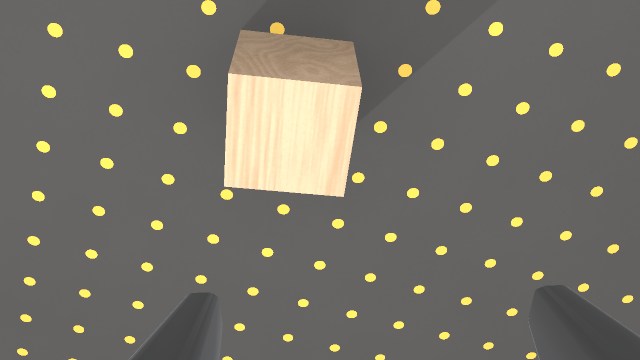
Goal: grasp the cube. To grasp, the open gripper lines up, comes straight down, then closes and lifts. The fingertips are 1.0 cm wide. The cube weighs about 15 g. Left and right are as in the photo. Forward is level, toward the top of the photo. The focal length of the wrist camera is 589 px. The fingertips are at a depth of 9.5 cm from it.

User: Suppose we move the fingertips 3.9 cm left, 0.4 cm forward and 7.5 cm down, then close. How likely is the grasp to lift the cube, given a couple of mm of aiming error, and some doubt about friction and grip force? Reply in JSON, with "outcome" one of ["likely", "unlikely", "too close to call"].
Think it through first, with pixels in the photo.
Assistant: Open fingertips: (105, 97) and (296, 94)
Their height above the table: 0.5 cm
Way in: a finger hits the cube at (309, 149).
Answer: {"outcome": "unlikely"}

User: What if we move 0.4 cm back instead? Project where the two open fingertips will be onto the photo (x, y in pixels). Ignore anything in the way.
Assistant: (223, 330) and (526, 323)

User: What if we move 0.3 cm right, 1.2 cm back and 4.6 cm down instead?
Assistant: (262, 207) and (473, 203)

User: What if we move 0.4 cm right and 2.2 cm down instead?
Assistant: (255, 228) and (515, 223)
